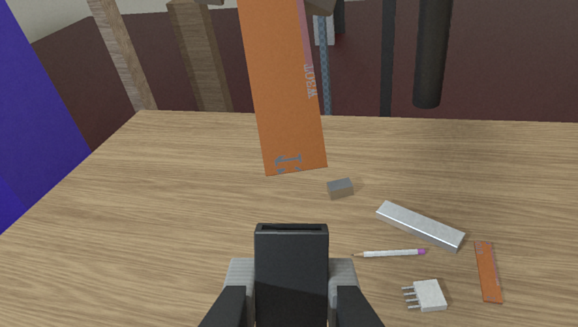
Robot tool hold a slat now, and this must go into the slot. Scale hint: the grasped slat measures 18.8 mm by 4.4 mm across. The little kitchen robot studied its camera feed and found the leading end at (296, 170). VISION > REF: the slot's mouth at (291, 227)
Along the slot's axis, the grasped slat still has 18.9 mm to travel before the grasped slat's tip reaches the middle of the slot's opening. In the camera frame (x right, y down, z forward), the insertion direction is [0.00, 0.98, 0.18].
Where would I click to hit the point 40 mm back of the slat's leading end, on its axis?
(275, 37)

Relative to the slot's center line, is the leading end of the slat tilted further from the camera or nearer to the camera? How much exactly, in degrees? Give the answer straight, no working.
nearer, 4°

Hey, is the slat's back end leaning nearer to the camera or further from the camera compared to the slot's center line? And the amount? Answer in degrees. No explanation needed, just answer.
further, 4°

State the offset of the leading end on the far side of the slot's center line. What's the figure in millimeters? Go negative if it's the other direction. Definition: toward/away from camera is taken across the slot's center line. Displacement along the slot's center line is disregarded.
-2

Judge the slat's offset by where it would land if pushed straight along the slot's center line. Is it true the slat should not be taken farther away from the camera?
No

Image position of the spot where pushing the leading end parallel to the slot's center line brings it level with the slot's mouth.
(296, 229)

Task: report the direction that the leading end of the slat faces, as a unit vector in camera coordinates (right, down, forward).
[0.16, 0.98, 0.11]

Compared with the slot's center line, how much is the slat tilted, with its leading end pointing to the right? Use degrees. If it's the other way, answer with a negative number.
9

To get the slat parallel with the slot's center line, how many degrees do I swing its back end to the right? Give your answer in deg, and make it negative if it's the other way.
9

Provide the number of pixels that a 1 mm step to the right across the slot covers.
3.1

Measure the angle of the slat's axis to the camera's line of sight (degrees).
82°
